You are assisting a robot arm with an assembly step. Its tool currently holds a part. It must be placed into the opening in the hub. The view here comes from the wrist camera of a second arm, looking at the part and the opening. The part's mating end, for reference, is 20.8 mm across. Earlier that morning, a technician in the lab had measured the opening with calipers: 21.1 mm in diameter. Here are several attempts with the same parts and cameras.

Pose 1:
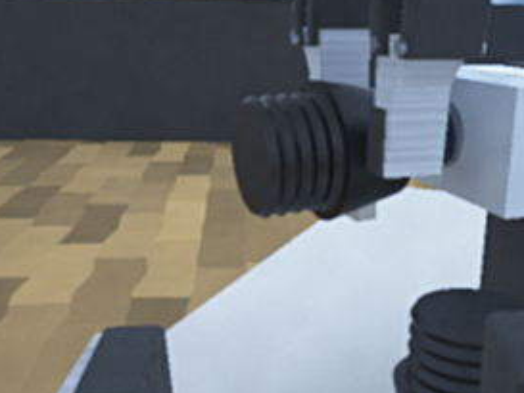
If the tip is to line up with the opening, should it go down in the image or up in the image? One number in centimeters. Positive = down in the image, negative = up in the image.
-0.10
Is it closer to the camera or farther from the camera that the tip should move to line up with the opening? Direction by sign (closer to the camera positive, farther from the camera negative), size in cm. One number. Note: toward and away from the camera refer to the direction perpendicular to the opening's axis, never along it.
-0.23
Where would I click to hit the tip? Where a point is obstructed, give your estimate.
(439, 137)

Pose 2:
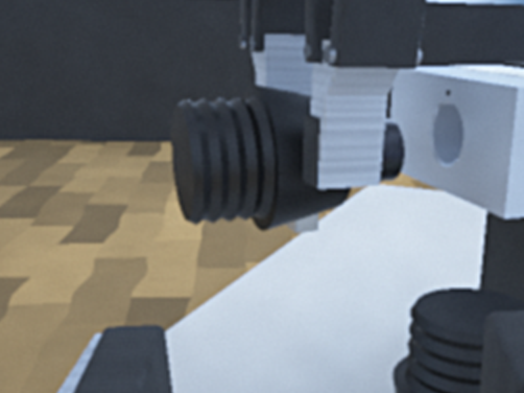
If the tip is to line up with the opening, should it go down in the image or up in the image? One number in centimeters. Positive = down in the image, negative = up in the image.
-0.46
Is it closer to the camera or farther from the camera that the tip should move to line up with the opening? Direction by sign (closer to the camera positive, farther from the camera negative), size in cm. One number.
-0.45
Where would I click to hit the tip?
(391, 149)

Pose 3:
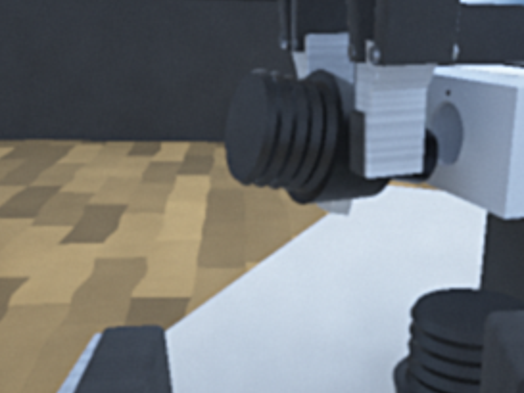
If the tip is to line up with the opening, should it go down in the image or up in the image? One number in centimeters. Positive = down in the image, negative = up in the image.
-0.77
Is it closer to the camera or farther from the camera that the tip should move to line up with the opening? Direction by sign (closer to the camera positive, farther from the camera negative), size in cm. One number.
+1.13
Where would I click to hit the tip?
(422, 156)

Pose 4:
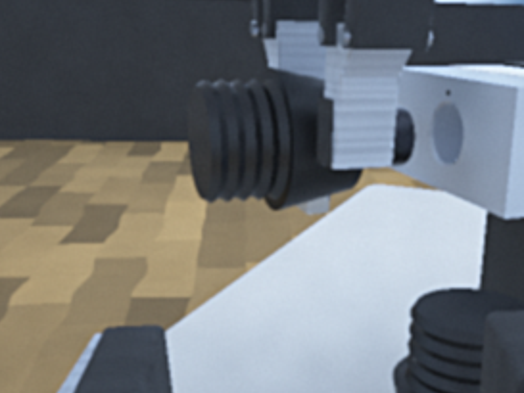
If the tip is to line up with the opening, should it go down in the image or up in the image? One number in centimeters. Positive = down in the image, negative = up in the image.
0.00
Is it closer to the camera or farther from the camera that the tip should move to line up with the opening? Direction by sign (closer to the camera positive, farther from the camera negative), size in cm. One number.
0.00
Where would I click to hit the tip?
(401, 135)

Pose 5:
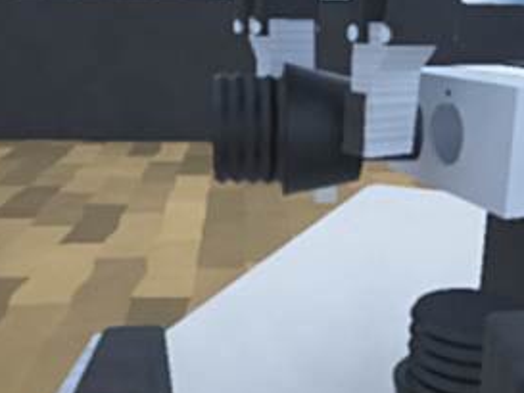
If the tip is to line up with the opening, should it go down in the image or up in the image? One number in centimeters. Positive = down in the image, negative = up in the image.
+0.09
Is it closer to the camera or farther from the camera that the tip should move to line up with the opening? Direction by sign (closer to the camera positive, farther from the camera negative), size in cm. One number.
+0.29
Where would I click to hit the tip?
(416, 132)

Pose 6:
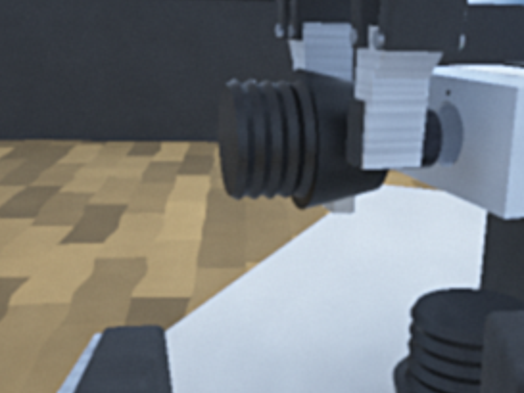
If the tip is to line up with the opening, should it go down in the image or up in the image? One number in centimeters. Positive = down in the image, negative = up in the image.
-0.12
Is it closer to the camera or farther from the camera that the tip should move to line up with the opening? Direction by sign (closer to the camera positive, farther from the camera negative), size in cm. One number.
-0.28
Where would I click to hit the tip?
(429, 138)

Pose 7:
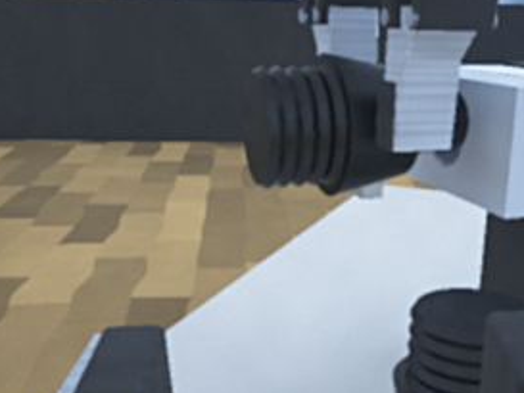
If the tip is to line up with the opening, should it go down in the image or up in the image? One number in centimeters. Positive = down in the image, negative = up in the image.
+0.47
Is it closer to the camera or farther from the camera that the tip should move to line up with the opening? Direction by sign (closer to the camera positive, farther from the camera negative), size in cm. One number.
-0.65
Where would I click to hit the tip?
(454, 120)

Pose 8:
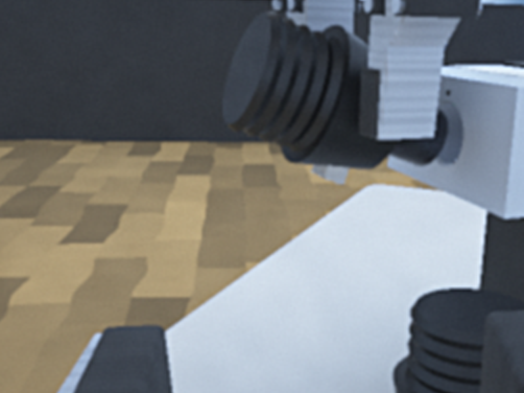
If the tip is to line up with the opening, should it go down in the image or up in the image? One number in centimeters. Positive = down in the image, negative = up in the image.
-0.13
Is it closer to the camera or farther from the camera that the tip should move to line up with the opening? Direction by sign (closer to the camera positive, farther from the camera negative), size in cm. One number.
-0.19
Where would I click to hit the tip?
(430, 138)
